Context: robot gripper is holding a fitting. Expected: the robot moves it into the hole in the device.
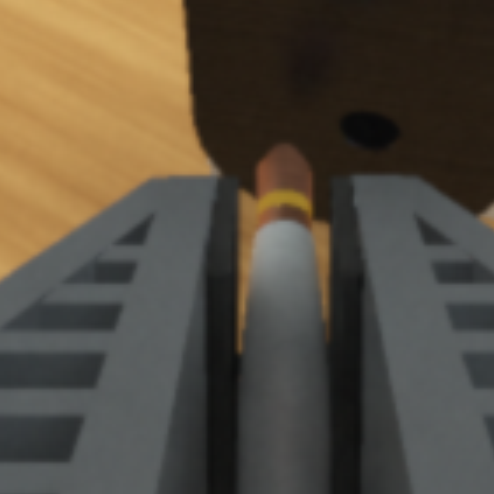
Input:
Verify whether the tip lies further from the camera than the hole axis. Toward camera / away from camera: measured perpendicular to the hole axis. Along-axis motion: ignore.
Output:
yes
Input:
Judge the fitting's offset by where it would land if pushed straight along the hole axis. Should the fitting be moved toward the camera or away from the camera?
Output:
toward the camera
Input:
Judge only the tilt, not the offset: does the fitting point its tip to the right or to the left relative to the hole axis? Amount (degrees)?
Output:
left, 9.2°
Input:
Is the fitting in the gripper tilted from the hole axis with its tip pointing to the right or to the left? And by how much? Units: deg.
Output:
left, 9.2°
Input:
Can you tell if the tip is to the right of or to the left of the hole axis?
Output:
left
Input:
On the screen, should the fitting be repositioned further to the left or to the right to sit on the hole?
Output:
It should be repositioned further to the right.
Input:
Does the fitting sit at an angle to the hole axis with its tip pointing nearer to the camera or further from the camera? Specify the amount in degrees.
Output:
further, 11.4°
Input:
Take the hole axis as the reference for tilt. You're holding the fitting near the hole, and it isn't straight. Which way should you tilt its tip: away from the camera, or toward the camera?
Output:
toward
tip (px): [284, 152]
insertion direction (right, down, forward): [0.18, -0.84, 0.51]
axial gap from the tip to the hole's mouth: 2.8 mm
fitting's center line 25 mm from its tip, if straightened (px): [212, 465]
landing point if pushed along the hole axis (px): [291, 121]
